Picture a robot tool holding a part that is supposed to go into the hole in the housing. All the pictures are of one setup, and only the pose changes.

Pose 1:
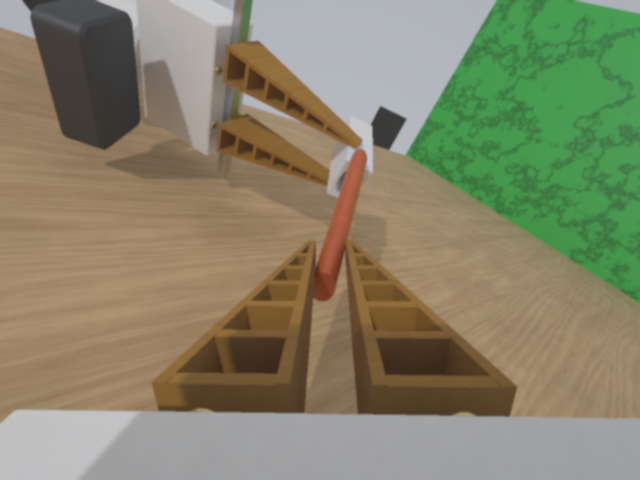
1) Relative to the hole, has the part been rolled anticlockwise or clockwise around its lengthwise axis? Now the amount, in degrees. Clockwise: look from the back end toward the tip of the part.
16 degrees anticlockwise

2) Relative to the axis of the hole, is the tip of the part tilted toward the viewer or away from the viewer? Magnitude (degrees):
0 degrees

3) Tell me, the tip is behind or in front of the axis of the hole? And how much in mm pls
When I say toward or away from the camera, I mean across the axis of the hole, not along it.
14 mm in front

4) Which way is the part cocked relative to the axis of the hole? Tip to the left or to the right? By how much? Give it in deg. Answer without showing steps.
8 degrees right
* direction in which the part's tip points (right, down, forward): [0.23, -0.71, 0.66]
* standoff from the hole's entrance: 1 mm

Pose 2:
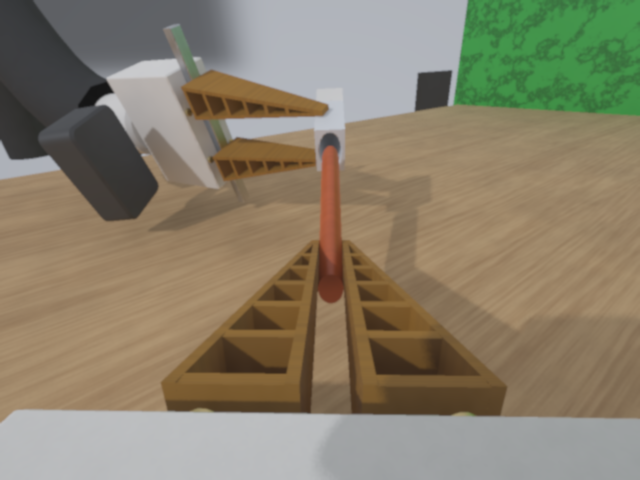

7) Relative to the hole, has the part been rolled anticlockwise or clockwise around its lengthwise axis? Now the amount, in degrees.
2 degrees clockwise

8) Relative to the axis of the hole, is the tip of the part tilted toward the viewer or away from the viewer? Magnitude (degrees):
0 degrees

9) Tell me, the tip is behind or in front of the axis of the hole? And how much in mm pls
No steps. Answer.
2 mm behind

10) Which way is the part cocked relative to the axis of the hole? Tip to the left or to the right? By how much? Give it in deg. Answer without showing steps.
0 degrees
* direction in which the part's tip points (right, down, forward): [0.02, -0.74, 0.68]
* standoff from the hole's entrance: 7 mm

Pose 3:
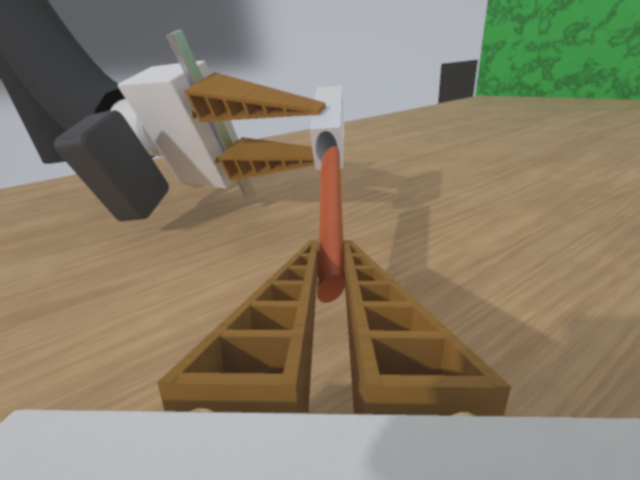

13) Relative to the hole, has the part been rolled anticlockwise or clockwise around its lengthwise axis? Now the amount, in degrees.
21 degrees clockwise

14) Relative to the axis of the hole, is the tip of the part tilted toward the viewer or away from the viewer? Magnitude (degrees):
1 degree away

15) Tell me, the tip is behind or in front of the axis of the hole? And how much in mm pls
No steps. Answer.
2 mm behind

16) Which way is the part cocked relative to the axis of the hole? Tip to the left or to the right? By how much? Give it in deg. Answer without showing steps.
2 degrees left
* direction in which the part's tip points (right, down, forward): [0.02, -0.74, 0.68]
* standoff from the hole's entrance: 8 mm

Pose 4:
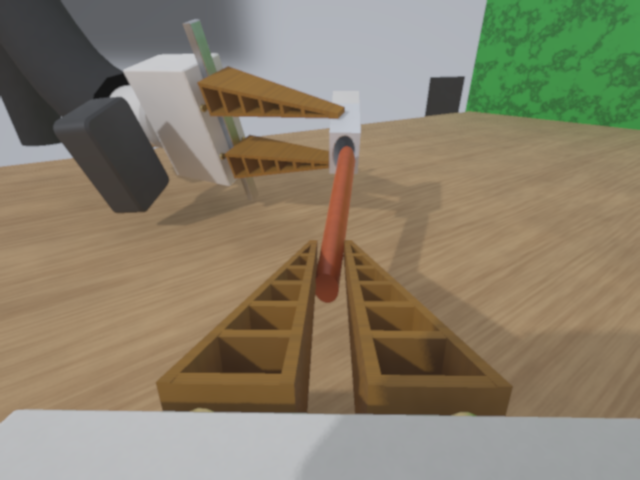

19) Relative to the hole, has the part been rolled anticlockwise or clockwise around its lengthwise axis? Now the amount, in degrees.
0 degrees

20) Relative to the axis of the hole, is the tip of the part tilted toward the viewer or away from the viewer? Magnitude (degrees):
0 degrees

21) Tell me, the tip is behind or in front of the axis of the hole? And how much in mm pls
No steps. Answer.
2 mm behind

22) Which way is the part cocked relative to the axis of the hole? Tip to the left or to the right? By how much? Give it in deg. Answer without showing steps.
5 degrees right
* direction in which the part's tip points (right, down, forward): [0.15, -0.73, 0.67]
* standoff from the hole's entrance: 5 mm

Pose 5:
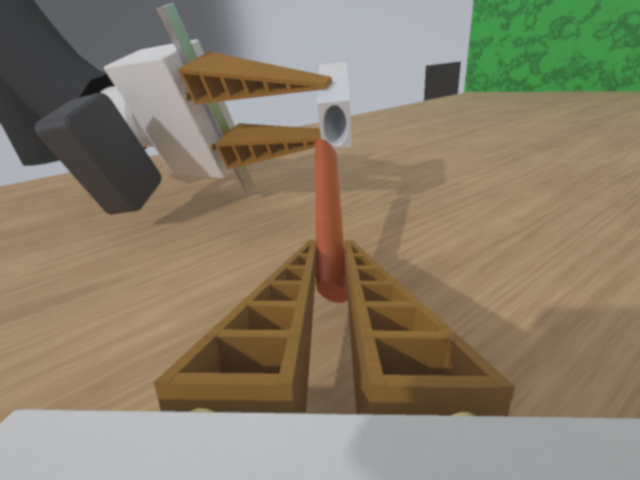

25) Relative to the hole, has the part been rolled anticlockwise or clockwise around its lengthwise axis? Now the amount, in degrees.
21 degrees anticlockwise

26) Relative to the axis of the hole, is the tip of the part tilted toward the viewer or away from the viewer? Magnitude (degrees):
5 degrees toward

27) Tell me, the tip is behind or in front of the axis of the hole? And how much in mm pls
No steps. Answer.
11 mm behind

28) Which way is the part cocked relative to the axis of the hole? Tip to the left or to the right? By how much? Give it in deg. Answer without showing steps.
2 degrees left
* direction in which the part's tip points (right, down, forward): [-0.02, -0.79, 0.61]
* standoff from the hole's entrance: 7 mm

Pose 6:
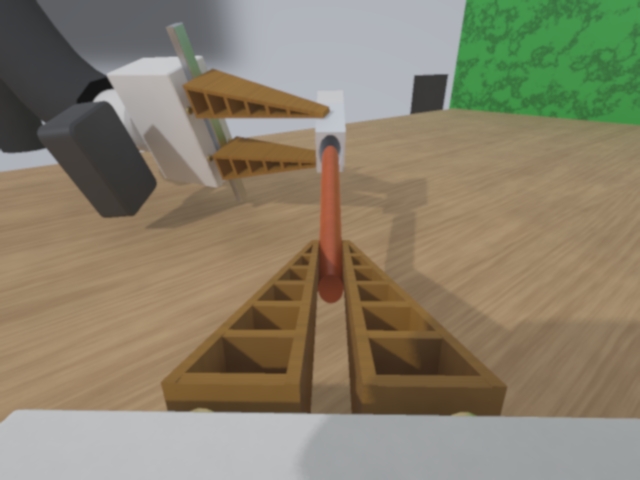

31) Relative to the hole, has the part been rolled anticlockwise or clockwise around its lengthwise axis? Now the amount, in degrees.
0 degrees

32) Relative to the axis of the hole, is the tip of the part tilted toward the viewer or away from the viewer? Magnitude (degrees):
0 degrees

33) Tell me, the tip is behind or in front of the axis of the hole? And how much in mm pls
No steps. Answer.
0 mm

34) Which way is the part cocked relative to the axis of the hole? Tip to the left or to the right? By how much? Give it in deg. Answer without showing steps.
0 degrees
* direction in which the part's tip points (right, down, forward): [0.02, -0.74, 0.68]
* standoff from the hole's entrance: 8 mm
